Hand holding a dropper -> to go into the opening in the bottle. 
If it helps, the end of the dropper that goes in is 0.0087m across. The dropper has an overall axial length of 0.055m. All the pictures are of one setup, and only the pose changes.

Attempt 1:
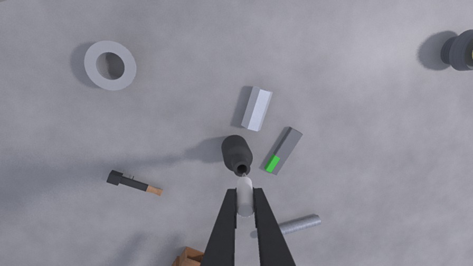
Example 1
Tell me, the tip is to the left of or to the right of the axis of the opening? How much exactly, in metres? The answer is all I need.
right, 0.0005 m
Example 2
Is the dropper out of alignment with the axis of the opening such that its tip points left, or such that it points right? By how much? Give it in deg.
right, 8.2 degrees

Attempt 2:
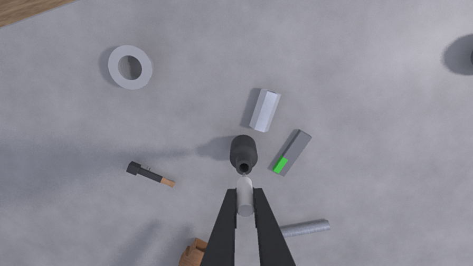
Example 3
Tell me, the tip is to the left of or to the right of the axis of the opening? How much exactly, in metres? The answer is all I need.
0.0000 m
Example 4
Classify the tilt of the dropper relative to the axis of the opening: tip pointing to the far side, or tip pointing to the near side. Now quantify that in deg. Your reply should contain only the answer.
0.0 degrees
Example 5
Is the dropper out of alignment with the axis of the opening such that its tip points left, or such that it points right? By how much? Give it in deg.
0.0 degrees

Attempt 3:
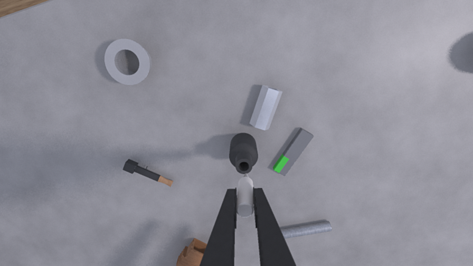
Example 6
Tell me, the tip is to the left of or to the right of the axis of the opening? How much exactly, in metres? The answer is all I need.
right, 0.0016 m
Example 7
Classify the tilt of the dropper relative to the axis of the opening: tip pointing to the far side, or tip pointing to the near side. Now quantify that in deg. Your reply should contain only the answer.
far side, 0.6 degrees
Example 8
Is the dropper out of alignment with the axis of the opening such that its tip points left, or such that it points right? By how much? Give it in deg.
right, 2.1 degrees

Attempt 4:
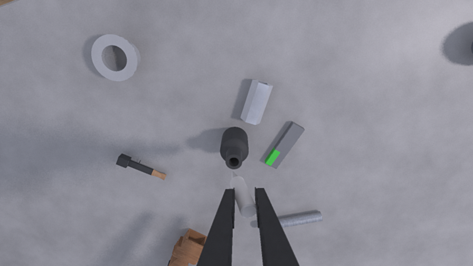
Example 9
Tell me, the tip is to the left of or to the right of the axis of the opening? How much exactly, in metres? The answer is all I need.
left, 0.0005 m
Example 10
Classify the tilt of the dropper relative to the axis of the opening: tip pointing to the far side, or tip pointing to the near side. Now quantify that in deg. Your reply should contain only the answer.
far side, 1.1 degrees
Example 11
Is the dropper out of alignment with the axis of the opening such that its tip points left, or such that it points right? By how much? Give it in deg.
left, 13.3 degrees
